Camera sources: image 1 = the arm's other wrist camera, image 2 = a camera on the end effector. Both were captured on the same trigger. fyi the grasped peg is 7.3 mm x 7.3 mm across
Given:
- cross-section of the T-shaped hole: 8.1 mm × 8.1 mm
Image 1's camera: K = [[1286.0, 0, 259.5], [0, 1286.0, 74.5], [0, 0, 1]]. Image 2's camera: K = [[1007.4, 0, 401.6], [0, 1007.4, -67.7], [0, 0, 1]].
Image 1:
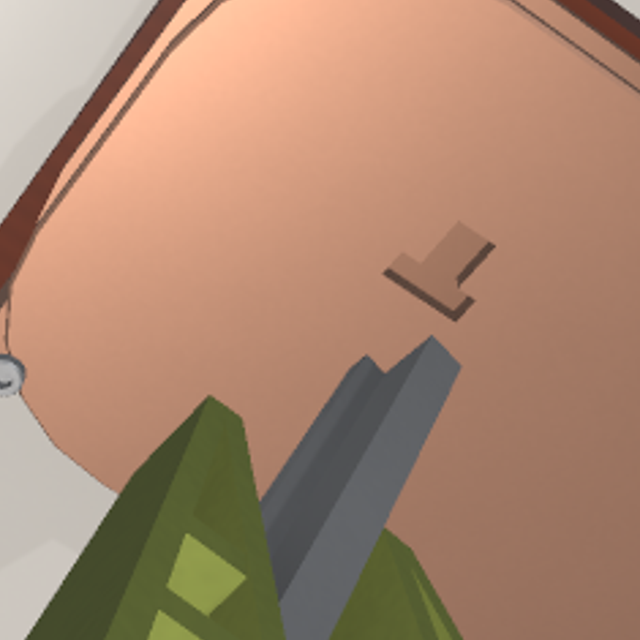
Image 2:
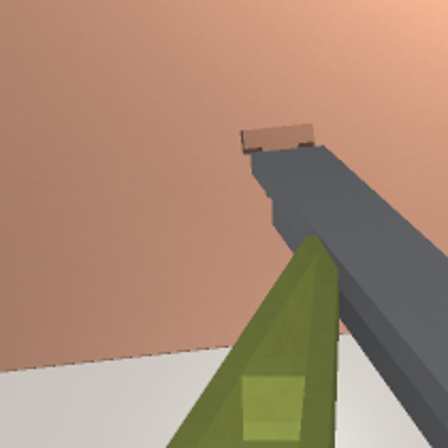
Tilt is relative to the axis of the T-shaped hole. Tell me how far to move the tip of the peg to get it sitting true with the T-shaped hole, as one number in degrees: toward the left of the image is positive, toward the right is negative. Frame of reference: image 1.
16°
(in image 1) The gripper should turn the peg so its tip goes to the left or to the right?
So the tip goes to the left.
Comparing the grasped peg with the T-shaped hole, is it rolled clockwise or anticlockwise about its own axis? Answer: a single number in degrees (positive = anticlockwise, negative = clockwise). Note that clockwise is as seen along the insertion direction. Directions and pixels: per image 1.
-6
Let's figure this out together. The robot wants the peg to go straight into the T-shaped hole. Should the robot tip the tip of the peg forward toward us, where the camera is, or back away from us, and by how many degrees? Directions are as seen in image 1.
Forward toward us, 11 degrees.
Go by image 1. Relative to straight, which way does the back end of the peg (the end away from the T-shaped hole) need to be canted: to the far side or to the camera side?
Far side
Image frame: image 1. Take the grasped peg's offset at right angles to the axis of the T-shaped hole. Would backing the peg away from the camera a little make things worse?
Yes
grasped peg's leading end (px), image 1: [413, 377]
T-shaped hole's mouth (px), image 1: [447, 266]
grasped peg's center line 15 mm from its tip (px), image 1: [359, 475]
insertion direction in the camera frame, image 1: [0.06, -0.37, 0.93]
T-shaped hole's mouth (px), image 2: [280, 161]
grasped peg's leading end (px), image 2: [288, 185]
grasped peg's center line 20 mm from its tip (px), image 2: [351, 259]
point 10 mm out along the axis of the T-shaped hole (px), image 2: [273, 198]
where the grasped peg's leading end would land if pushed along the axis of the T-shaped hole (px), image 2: [297, 132]
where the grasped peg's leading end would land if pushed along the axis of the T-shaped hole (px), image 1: [405, 277]
